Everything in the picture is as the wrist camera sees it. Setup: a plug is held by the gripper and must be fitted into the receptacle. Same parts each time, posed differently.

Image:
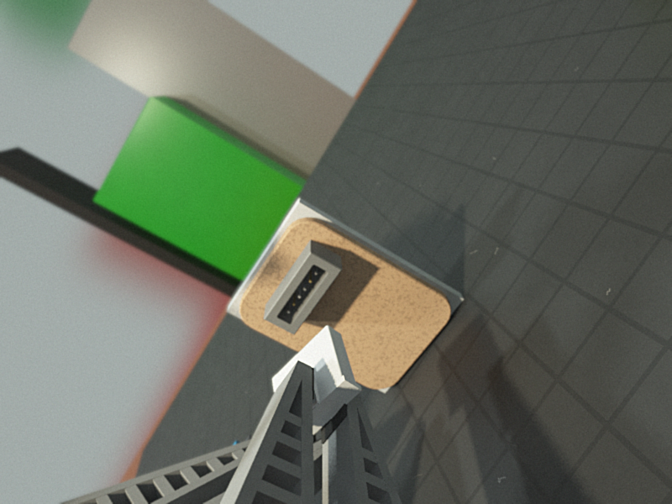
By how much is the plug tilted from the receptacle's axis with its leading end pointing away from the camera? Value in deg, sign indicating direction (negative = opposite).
-5

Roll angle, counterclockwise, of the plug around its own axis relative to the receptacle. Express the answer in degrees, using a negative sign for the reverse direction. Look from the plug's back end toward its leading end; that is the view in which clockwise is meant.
-10

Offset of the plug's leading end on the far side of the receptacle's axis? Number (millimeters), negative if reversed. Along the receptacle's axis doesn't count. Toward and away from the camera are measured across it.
-0.5
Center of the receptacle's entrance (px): [302, 295]

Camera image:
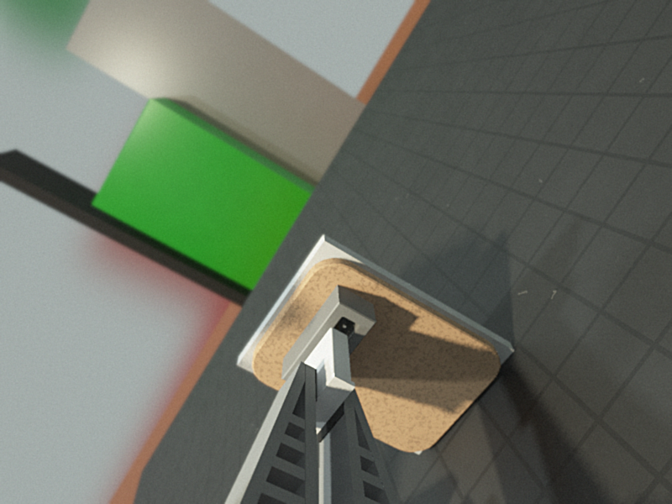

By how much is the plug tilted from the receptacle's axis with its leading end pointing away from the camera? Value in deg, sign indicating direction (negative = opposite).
0

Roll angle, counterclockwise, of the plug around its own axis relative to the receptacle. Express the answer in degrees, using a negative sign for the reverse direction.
0

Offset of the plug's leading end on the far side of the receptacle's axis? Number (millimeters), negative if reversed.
3.4
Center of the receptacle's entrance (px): [327, 351]

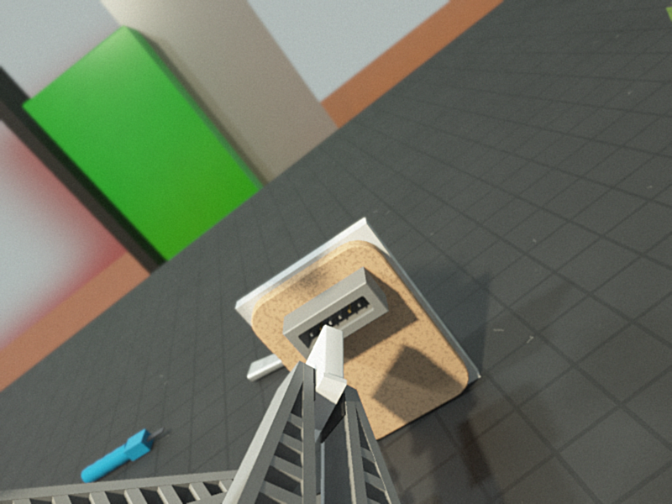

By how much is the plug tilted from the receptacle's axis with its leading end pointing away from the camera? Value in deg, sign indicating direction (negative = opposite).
-2

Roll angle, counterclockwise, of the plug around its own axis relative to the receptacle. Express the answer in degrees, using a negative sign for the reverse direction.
32

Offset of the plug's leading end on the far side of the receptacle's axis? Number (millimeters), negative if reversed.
5.3
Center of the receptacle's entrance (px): [335, 323]

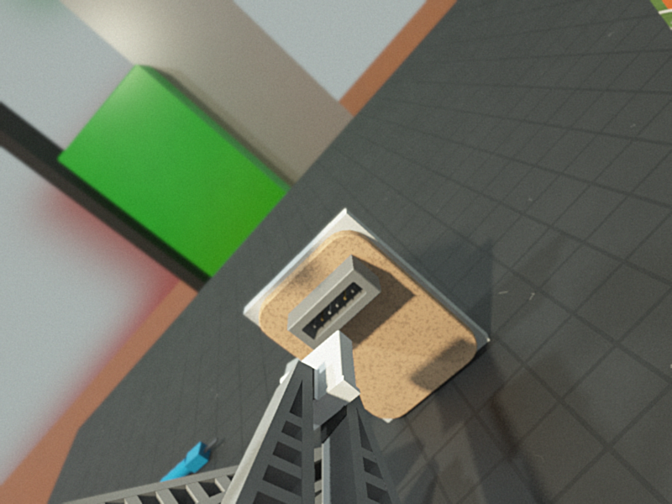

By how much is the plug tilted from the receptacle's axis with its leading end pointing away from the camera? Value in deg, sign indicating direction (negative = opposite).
0

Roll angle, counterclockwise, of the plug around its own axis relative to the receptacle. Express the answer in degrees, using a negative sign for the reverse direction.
-2

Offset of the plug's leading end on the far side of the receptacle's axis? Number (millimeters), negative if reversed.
3.2
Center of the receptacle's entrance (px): [333, 311]

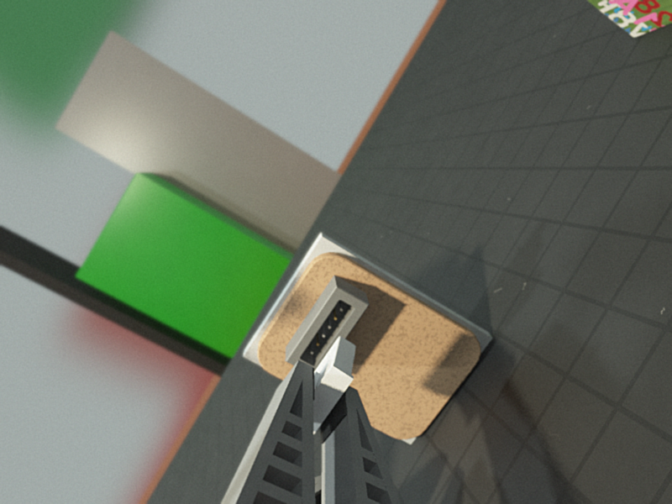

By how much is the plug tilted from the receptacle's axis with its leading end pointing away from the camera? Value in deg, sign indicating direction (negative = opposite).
7

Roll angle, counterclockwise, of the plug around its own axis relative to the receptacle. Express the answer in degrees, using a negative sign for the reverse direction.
0

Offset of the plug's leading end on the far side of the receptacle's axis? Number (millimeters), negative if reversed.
2.8
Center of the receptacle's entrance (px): [326, 333]

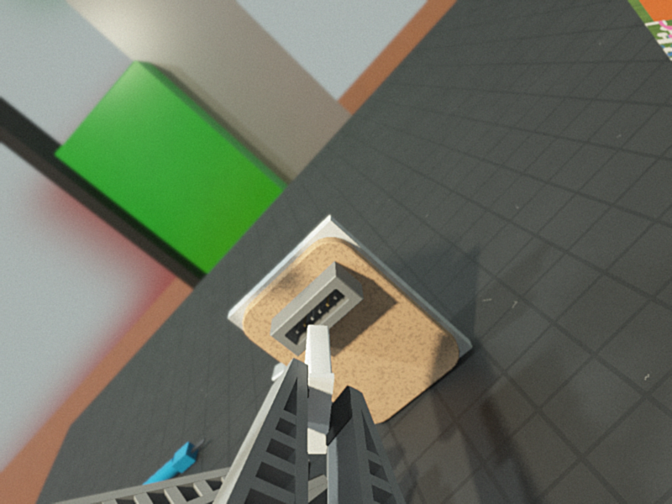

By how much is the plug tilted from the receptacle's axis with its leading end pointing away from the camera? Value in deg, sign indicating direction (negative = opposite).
-2

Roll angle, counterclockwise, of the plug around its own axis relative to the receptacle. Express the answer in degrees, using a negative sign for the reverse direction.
40

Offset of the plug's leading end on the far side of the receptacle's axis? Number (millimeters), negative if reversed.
-0.2
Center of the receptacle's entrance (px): [316, 317]
